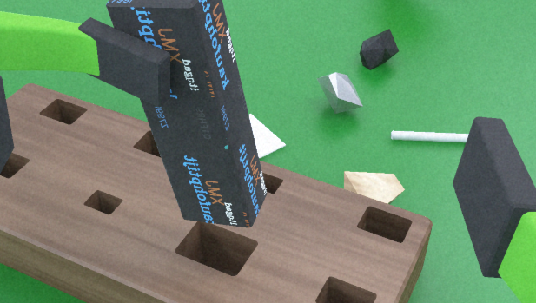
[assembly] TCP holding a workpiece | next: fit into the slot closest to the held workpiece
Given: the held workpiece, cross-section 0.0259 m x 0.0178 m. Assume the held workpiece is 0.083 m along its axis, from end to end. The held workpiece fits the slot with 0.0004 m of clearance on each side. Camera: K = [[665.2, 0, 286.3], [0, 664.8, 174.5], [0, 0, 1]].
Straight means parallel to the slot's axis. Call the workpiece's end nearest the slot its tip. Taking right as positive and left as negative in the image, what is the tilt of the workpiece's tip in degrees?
8°
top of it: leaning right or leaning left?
left
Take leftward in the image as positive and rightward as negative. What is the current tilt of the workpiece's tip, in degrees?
-8°
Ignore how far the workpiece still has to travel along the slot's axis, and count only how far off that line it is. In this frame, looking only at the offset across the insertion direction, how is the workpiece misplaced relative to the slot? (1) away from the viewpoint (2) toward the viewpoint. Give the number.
2
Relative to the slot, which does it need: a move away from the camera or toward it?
away
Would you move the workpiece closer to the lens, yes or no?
No
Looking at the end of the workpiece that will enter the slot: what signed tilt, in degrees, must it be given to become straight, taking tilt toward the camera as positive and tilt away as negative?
-3°
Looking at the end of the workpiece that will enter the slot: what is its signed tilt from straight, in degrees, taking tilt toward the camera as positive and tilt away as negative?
3°
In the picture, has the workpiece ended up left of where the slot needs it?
No
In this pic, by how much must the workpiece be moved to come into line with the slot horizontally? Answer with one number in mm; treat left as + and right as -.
+4.7 mm
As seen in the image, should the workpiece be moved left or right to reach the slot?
Left
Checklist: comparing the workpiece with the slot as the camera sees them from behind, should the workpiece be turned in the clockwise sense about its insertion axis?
Yes
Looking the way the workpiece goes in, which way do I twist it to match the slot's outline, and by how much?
Clockwise, 9°
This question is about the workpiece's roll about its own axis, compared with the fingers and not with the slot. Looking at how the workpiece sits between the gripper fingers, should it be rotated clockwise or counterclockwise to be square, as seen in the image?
Clockwise
